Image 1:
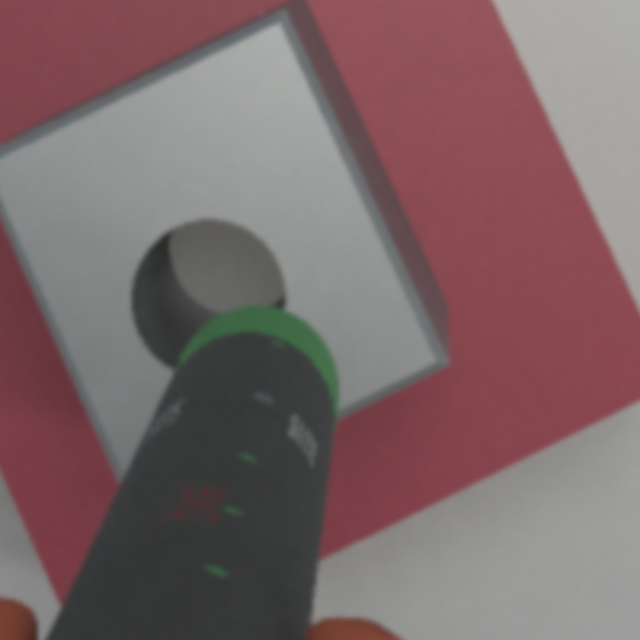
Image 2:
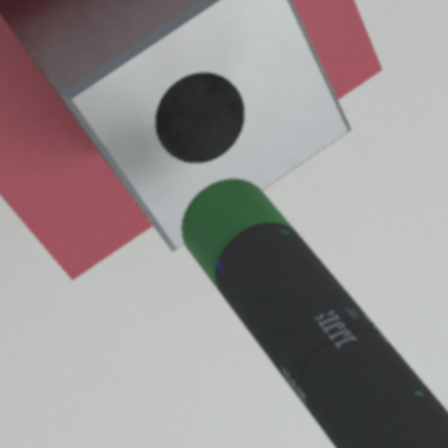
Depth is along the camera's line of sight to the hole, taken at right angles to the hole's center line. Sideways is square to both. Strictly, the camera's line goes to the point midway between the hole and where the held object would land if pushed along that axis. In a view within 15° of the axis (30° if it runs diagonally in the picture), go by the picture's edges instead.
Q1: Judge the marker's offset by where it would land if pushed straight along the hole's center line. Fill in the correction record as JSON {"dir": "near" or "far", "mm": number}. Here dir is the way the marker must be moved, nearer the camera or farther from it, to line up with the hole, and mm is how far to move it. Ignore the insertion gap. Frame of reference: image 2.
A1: {"dir": "near", "mm": 2.5}
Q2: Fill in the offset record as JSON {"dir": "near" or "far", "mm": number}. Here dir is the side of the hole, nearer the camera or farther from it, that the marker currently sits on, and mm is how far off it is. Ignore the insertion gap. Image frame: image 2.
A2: {"dir": "far", "mm": 2.5}
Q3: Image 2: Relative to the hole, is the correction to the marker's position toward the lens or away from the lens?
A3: Toward the lens
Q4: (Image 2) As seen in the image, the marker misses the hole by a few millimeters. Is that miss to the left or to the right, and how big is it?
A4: To the left, 6.6 mm
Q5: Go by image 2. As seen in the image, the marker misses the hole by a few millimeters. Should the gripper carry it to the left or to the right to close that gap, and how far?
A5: To the right, 6.6 mm
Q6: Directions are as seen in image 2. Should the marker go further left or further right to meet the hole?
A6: right
